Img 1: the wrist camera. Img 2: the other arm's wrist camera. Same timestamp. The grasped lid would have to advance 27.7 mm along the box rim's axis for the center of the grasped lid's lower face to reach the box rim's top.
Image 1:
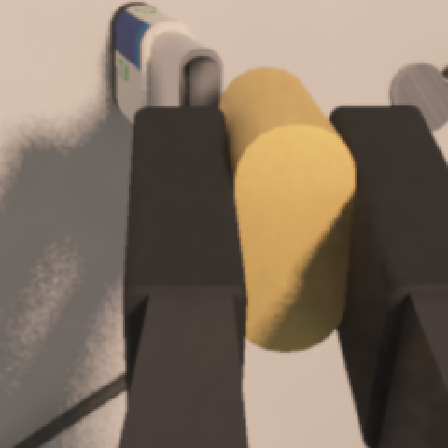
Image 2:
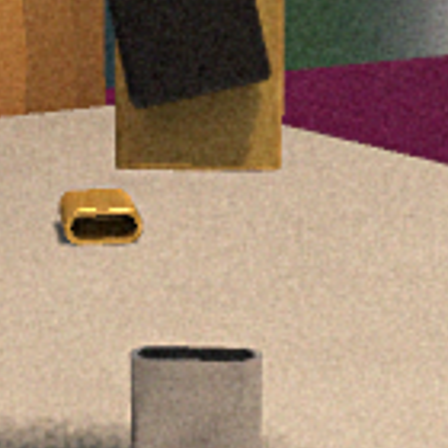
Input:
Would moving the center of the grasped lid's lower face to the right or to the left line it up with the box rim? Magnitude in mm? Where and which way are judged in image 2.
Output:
0 mm

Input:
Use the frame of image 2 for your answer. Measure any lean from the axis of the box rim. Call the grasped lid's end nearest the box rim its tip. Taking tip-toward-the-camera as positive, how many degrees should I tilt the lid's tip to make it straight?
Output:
-14.0 degrees

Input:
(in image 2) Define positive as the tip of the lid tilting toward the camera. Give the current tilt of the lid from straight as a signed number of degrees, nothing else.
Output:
14.0

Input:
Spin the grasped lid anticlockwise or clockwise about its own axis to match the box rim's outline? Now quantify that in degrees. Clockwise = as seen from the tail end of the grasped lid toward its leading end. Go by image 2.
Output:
0.0°

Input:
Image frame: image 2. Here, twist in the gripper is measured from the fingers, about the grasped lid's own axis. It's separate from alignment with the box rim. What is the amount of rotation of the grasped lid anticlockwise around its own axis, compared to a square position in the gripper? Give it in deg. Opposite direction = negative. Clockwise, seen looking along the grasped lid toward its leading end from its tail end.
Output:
0.0
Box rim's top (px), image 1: (200, 112)
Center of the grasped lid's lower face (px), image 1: (262, 161)
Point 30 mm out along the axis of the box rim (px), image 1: (268, 166)
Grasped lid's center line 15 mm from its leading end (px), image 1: (276, 201)
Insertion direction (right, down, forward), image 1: [-0.22, -0.35, 0.91]
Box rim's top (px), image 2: (196, 354)
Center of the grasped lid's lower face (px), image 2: (198, 169)
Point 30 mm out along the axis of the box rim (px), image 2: (198, 153)
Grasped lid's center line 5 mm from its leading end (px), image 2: (198, 133)
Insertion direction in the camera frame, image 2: [-0.01, 0.96, 0.28]
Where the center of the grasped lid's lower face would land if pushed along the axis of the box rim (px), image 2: (196, 354)
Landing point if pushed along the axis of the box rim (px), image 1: (201, 112)
